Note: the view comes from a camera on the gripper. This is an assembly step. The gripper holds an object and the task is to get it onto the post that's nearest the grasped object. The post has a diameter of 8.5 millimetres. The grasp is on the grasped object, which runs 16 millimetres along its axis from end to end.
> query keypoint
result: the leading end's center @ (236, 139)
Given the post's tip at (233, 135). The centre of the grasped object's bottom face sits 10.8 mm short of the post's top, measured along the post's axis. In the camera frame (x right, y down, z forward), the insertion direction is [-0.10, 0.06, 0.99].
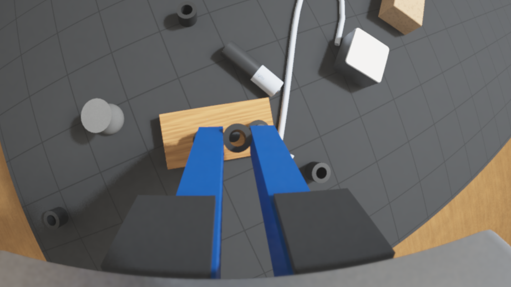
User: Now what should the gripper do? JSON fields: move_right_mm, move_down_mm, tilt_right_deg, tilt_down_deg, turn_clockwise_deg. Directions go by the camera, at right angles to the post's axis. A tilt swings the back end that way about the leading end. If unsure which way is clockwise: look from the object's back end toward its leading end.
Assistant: {"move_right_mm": -1.1, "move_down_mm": -2.8, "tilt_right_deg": 5, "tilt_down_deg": 3, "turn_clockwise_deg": 0}
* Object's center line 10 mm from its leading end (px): (237, 138)
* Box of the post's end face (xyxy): [226, 128, 239, 142]
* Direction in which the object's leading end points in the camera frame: [-0.01, 0.10, 0.99]
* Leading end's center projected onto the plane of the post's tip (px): (234, 140)
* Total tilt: 6°
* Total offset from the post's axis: 3 mm
